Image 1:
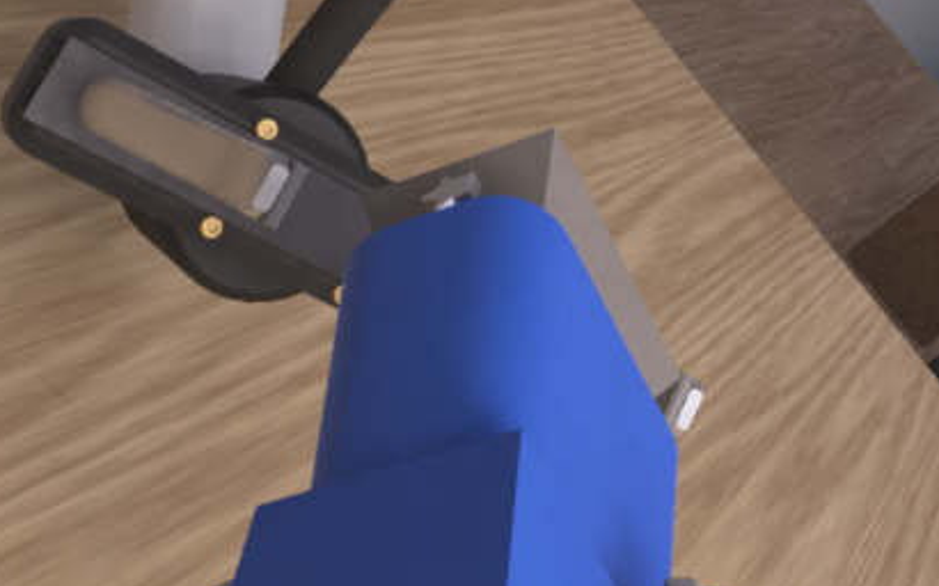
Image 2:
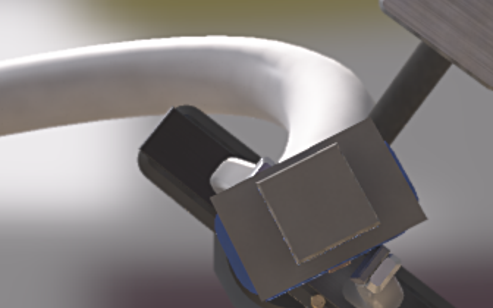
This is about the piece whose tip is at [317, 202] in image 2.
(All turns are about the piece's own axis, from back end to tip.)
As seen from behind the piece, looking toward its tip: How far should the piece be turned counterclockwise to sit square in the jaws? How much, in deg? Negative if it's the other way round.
-25
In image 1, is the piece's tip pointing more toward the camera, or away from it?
away
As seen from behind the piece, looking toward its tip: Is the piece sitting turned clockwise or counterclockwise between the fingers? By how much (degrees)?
25° counterclockwise
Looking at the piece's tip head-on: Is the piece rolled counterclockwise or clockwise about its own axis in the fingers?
clockwise
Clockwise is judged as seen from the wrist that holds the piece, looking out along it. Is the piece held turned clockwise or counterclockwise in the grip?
counterclockwise
